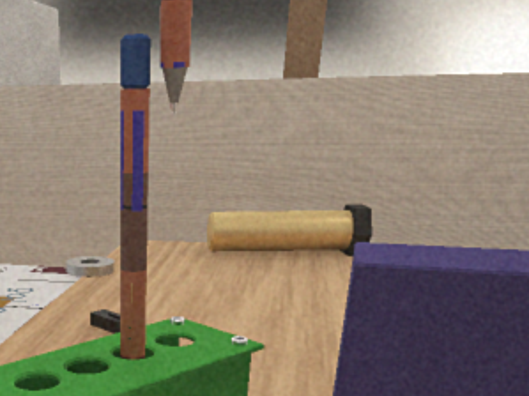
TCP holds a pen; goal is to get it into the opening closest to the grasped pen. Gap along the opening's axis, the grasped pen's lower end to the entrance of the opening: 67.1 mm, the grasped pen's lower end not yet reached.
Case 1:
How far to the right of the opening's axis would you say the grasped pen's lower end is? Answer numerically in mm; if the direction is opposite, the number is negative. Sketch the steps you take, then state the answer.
Bottom at (173, 114), opening at (174, 338)
Gap along the axis ≈ 67.1 mm
Pushed straight in, it lands at (166, 351)
Its miss has a component of 7.6 px to the left
Scale that way ≈ 3.19 px/mm
Offset = 7.6 / 3.19 = 2.4 mm
Answer: -2.4
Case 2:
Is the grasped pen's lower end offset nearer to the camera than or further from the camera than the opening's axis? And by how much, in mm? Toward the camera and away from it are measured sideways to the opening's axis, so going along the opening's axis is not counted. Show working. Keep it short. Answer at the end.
Bottom at (173, 114), opening at (174, 338)
Gap along the axis ≈ 67.1 mm
Pushed straight in, it lands at (166, 351)
Its miss has a component of 12.8 px nearer to the camera
Scale that way ≈ 1.08 px/mm
Offset = 12.8 / 1.08 = 11.9 mm
Answer: 11.9 mm nearer
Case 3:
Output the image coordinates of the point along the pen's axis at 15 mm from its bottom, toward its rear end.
(175, 50)
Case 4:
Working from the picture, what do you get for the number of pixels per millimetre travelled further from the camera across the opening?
1.0
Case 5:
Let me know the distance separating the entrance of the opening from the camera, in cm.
21.7 cm
